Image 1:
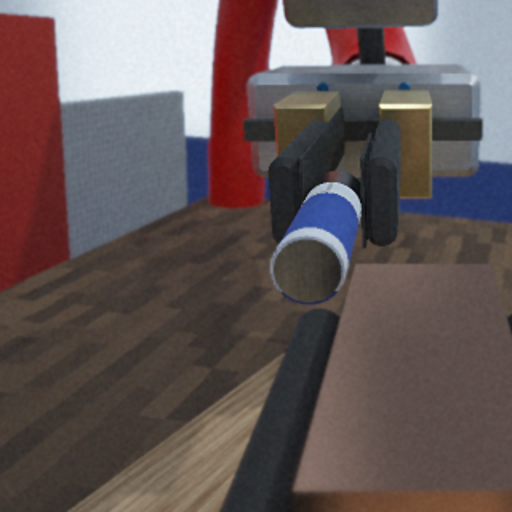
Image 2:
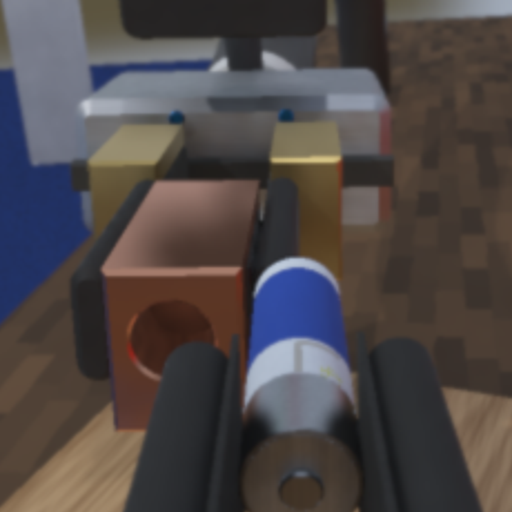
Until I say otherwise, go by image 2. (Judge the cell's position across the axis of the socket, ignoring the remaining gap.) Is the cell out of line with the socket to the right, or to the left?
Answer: right

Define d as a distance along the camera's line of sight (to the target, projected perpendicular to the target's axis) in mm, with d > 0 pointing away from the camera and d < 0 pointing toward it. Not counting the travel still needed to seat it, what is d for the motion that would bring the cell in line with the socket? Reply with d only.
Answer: 14.6
